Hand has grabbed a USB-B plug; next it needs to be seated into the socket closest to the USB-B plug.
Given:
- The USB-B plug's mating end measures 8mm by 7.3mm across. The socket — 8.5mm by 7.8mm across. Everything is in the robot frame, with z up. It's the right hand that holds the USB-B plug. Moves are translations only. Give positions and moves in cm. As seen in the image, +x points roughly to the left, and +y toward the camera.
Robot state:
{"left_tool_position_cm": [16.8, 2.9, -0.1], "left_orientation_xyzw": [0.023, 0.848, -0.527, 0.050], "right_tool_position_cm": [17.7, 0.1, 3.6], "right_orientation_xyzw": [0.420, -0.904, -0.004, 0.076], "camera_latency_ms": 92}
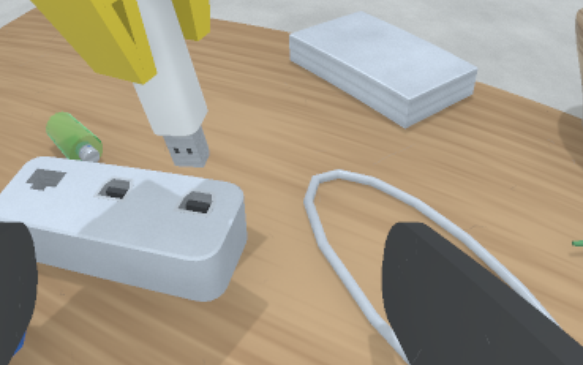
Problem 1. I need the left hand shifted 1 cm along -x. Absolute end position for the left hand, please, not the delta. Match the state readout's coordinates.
[15.8, 2.9, -0.1]
